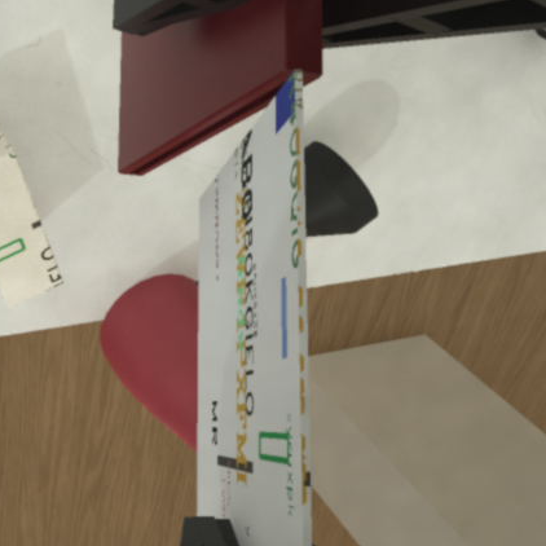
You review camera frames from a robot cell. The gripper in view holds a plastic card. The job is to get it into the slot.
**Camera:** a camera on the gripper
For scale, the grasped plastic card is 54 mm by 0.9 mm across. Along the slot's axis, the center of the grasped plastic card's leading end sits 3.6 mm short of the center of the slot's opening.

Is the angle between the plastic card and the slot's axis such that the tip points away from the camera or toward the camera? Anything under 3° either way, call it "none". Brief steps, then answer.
If it were straight, the plastic card would be seen about 75° from end-on
It's seen about 71° from end-on
Its back end leans 75 - 71 = 4° toward the camera, so its tip points away from the camera
Answer: away
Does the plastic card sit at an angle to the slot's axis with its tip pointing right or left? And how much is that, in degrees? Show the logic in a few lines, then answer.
Tip at (239, 147)
50 mm back along its center line: (240, 501)
If it were straight, that would be at (236, 497)
The difference has a component of 2.9 px right
At about 7.58 px/mm, that's 2.9 / 7.58 = 0.4 mm
Its back end leans asin(0.4 / 50) = 0° that way
Answer: 0°
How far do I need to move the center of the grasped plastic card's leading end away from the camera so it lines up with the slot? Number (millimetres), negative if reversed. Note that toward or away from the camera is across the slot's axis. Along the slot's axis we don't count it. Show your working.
Tip at (239, 147), slot at (197, 136)
Gap along the axis ≈ 3.6 mm
Pushed straight in, it lands at (239, 123)
Its miss has a component of 11.7 px toward the camera
Scale that way ≈ 1.86 px/mm
Offset = 11.7 / 1.86 = 6.3 mm
Answer: +6.3
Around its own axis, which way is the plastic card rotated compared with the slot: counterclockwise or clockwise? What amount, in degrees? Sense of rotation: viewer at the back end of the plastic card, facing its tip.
15° counterclockwise
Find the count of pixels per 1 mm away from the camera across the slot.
1.8
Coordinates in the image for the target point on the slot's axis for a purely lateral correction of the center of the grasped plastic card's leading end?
(197, 159)
